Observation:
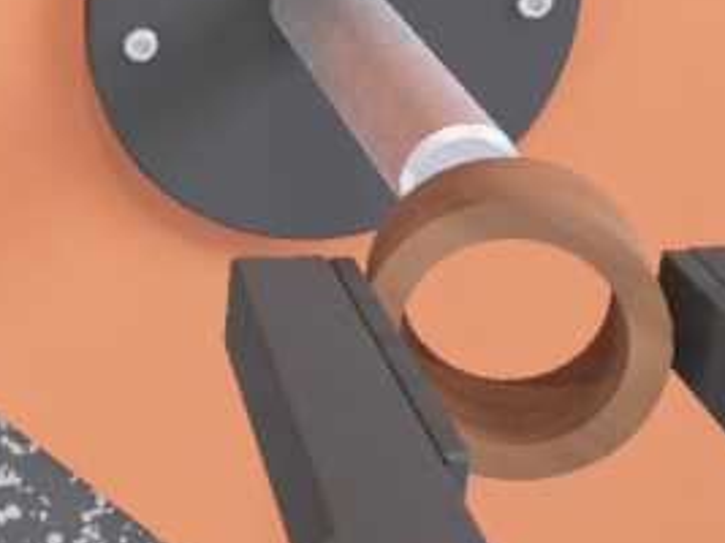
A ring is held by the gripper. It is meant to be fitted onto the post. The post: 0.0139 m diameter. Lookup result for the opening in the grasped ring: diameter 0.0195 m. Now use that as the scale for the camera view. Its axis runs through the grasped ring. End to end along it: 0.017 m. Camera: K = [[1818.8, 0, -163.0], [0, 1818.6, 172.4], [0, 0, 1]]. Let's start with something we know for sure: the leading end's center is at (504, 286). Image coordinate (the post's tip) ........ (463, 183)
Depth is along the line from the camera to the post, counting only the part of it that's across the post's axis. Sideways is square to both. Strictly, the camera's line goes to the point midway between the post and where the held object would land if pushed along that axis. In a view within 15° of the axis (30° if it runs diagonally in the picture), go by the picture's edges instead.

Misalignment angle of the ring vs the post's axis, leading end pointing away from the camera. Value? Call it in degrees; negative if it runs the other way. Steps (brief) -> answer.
Leading end at (504, 286)
10 mm back along its center line: (508, 318)
If it were straight, that would be at (541, 336)
The difference has a component of 29.2 px toward the camera
At about 9.05 px/mm, that's 29.2 / 9.05 = 3.2 mm
Its rear end leans asin(3.2 / 10) = 19° that way, so its leading end points away from the camera
=> 19

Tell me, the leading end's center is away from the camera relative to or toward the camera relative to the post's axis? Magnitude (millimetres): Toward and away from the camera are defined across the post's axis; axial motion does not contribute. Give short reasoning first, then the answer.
Leading end at (504, 286), post at (463, 183)
Gap along the axis ≈ 31.7 mm
Pushed straight on, it lands at (407, 156)
Its miss has a component of 54.0 px toward the camera
Scale that way ≈ 7.64 px/mm
Offset = 54.0 / 7.64 = 7.1 mm
=> toward, 7.1 mm

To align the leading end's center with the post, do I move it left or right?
right

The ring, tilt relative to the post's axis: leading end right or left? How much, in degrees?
right, 8°
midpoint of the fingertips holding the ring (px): (500, 296)
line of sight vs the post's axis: 31°
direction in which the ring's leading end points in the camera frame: [0.30, -0.24, 0.92]
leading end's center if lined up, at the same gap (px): (567, 316)
